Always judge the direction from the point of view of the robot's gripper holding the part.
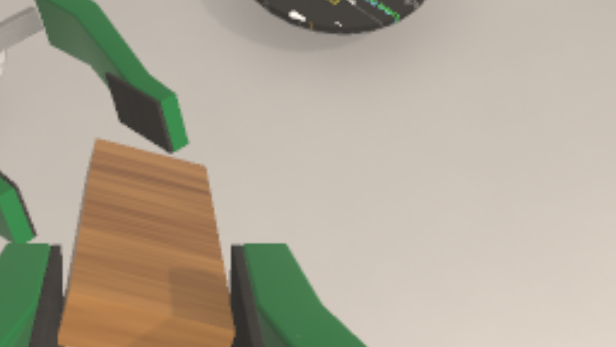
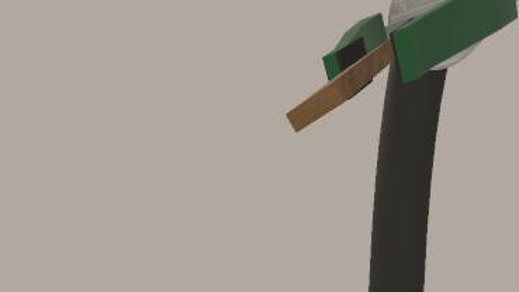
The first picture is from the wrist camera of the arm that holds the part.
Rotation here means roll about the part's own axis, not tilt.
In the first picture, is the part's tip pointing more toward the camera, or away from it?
away
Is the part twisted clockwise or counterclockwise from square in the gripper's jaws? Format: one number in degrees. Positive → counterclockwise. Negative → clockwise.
-15
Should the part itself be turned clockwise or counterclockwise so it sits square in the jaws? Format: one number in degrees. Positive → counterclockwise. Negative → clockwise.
15
